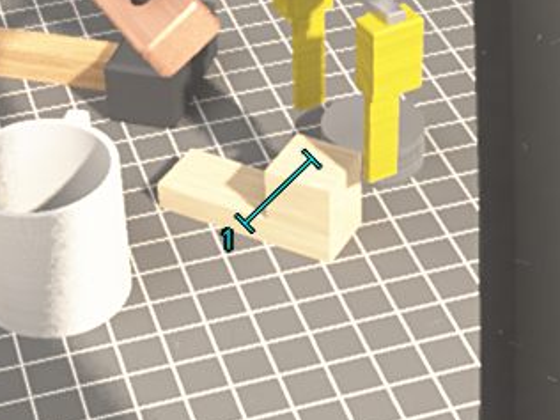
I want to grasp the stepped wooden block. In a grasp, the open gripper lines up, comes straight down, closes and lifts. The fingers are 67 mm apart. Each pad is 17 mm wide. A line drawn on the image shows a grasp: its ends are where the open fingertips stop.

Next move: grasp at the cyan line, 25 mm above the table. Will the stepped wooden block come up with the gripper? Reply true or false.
true
